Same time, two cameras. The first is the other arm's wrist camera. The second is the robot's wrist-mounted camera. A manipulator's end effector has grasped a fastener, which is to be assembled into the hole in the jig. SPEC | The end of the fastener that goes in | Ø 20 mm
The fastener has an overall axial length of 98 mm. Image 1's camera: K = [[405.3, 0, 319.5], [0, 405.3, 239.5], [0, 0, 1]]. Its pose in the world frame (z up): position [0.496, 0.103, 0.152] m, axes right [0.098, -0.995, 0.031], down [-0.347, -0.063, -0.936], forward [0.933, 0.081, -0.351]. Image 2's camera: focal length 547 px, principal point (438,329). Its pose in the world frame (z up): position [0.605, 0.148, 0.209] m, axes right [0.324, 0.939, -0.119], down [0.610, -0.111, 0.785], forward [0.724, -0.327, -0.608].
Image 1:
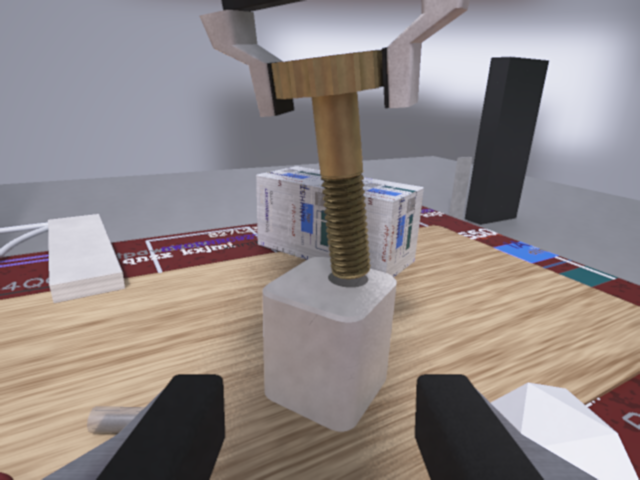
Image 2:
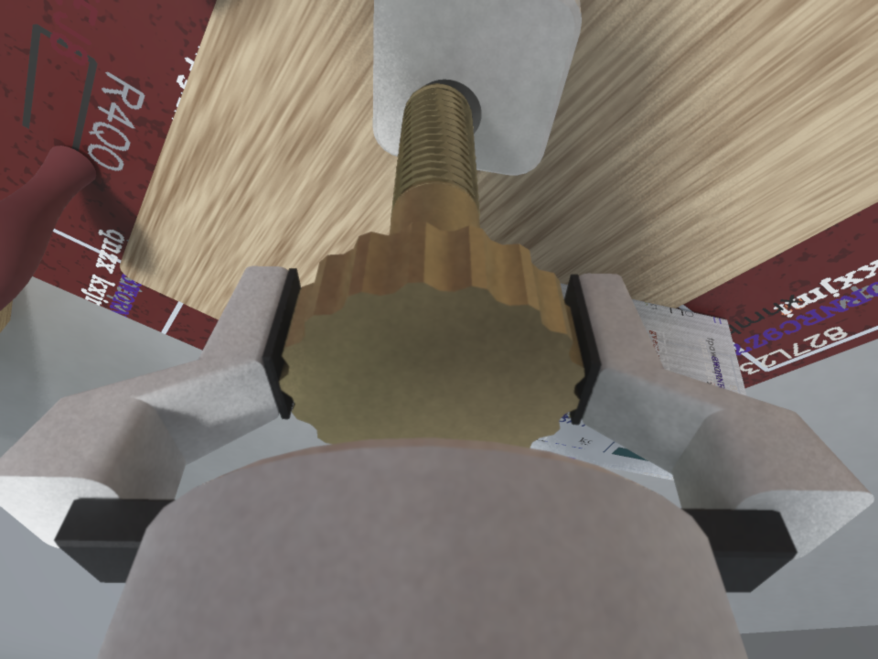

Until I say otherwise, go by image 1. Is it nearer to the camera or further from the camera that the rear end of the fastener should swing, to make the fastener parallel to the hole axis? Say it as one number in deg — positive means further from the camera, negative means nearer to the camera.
4
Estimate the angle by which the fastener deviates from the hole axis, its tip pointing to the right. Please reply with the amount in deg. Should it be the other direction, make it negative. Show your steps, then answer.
Tip at (350,270)
50 mm back along its center line: (341,172)
If it were straight, that would be at (357,170)
The difference has a component of 15.4 px to the left
At about 2.22 px/mm, that's 15.4 / 2.22 = 6.9 mm
Its rear end leans asin(6.9 / 50) = 8° that way, so its tip points to the right
Answer: 8
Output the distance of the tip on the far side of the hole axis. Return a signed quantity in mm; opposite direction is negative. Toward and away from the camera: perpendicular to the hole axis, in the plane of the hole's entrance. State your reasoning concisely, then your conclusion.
Image 1: tip at (350,270), hole at (348,278)
Image 2: tip at (437,117), hole at (446,113)
Let g be the gap along the axis, d the offset away from image 1's camera, and s the offset to the right in image 1
s ≈ 1.2 mm
In image 1 it looks 4.0 mm out along the axis: 0.9 g + 0.43 d = 4.0
In image 2 it looks 1.5 mm out along the axis: 0.52 g + 0.75 d + 0.42 s = 1.5
Solving: g = 5.7 mm, d = -2.6 mm
Answer: -2.6
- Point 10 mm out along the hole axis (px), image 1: (349,260)
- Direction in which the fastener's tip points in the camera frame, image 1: [0.11, 0.91, 0.39]
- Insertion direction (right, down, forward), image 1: [-0.03, 0.94, 0.35]
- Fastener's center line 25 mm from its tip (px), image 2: (436,162)
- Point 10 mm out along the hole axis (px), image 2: (442,133)
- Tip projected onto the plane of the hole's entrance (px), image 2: (439,106)
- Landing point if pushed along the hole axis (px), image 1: (350,280)
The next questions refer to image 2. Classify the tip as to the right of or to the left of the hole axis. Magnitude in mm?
Left, 2.3 mm
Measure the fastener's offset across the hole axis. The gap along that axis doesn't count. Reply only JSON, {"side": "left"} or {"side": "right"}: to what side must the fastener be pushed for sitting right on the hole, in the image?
{"side": "right"}
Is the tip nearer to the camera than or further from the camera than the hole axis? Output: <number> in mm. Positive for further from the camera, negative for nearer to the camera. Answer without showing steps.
-1.7
